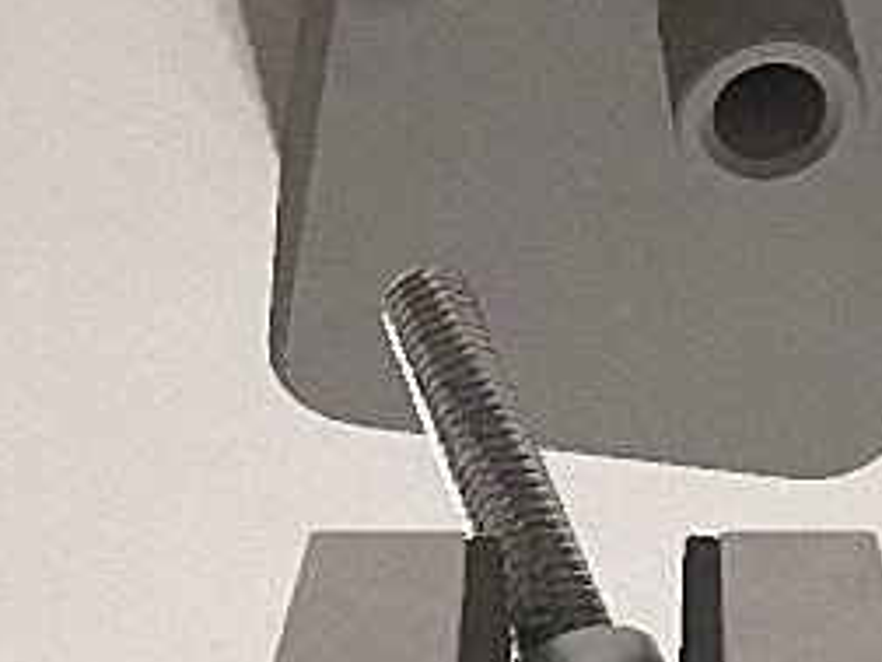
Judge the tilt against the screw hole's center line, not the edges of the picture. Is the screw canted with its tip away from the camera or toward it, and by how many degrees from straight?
Tip toward the camera, 2.0°
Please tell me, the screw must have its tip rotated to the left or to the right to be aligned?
To the right.
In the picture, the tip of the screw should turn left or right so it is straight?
right
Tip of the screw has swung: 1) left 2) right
1
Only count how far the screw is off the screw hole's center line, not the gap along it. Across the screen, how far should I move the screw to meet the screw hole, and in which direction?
23 mm to the right
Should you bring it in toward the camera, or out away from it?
In toward the camera
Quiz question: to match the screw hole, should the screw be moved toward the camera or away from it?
Toward it
